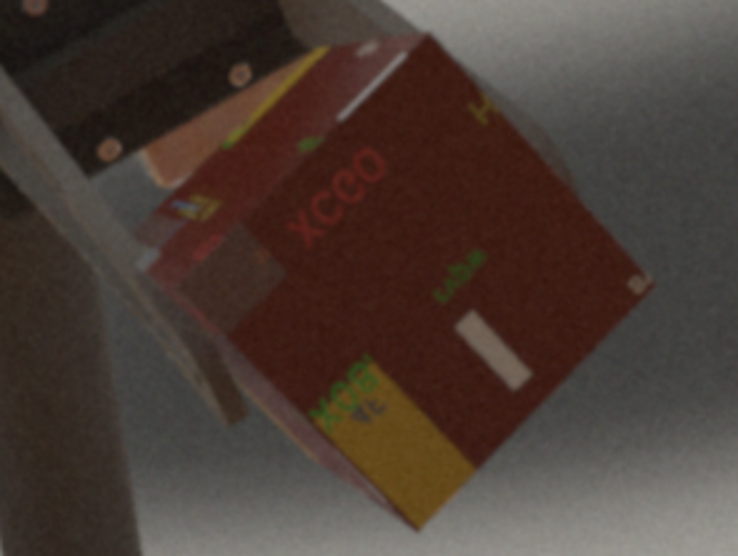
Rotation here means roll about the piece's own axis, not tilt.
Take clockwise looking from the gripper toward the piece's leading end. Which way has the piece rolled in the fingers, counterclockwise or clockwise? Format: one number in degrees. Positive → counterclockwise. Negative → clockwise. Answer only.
-15
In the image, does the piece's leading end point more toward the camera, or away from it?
toward
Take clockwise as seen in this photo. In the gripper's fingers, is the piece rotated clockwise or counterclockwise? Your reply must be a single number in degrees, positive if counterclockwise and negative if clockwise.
15
